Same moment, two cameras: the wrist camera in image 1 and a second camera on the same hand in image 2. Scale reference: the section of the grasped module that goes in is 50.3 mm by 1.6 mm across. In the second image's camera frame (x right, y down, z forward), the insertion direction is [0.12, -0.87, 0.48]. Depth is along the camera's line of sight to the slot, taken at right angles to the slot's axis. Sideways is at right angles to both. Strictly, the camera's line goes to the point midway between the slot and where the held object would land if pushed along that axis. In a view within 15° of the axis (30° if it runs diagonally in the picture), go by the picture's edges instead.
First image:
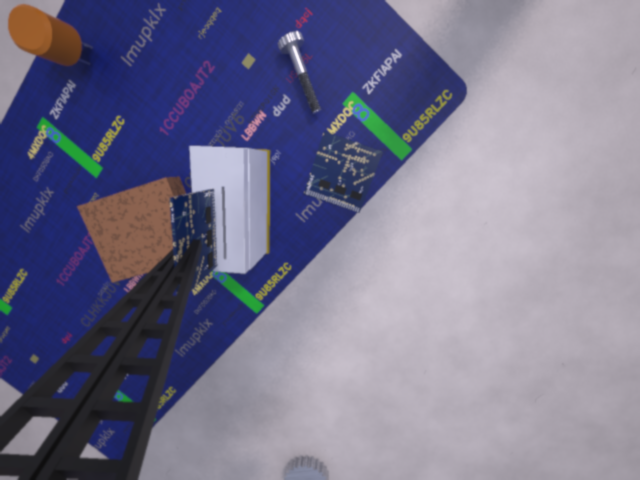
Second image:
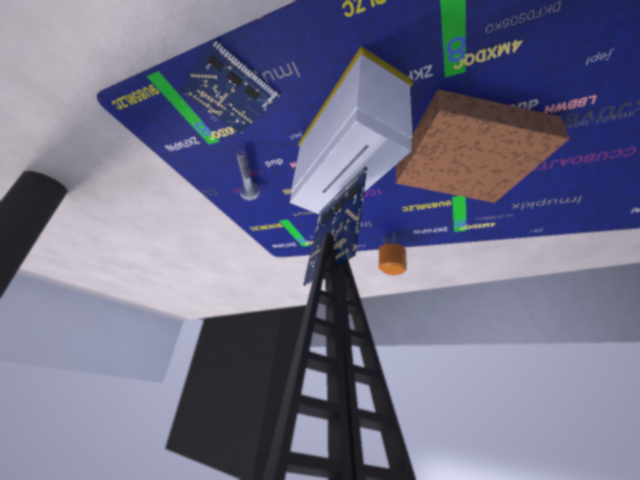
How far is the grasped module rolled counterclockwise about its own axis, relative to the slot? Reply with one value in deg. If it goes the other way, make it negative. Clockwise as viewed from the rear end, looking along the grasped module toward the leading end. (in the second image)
0
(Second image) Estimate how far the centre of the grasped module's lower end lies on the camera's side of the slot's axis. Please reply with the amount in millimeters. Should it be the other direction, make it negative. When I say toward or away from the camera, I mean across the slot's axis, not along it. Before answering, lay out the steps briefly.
The second image: leading end at [340, 191], slot at [343, 171]
The first image: leading end at [214, 228], slot at [224, 224]
Let g be the gap along the axis, d the offset away from the second image's camera, and s the offset to the right in the second image
s ≈ 0.0 mm
In the second image it looks 11.3 mm out along the axis: 0.74 g + 0.67 d = 11.3
In the first image it looks -0.2 mm across the axis (down is positive): -1.0 d + 0.01 s = -0.2
Solving: g = 15.1 mm, d = 0.2 mm
=> -0.2
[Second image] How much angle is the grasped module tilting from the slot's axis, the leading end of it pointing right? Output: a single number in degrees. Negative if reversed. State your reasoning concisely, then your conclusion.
Leading end at [340, 191]
20 mm back along its center line: [335, 218]
If it were straight, that would be at [338, 220]
The difference has a component of 2.4 px left
At about 1.81 px/mm, that's 2.4 / 1.81 = 1.3 mm
Its rear end leans asin(1.3 / 20) = 4° that way, so its leading end points right
=> 4
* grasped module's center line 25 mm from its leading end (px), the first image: [198, 237]
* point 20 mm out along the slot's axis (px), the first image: [211, 230]
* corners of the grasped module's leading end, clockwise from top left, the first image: [211, 189], [214, 189], [217, 265], [214, 264]
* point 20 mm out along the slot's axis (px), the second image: [340, 198]
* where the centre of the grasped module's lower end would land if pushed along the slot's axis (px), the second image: [342, 171]
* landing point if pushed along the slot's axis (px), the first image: [224, 223]
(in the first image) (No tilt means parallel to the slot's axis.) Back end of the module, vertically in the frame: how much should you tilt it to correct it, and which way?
2°, up
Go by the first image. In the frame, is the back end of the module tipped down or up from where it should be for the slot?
down
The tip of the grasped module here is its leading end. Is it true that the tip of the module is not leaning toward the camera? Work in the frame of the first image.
Yes
